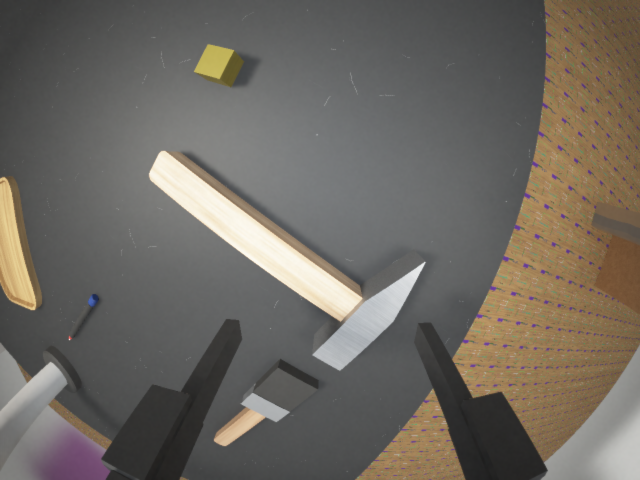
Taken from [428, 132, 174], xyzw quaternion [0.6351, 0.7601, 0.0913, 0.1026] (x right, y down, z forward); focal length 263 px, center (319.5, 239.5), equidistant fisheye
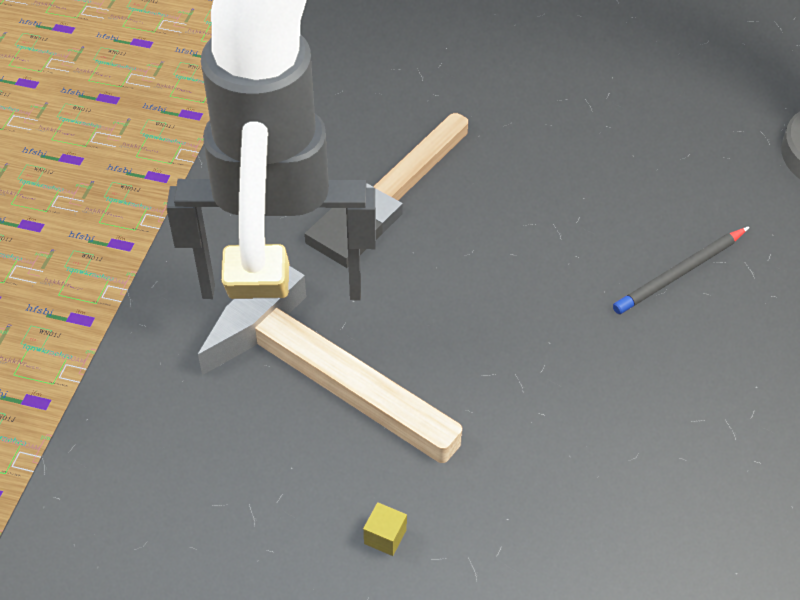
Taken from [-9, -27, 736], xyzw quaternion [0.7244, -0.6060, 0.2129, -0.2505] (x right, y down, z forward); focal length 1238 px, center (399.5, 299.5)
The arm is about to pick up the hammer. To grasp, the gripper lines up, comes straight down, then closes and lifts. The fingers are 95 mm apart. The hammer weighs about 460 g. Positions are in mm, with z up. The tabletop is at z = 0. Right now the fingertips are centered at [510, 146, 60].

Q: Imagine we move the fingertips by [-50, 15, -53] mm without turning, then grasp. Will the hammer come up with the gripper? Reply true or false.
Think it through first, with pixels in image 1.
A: Open fingertips: [292, 225] and [433, 227]
Their height above the table: 8 mm
Way in: a finger hits the hammer at [278, 237].
Answer: false
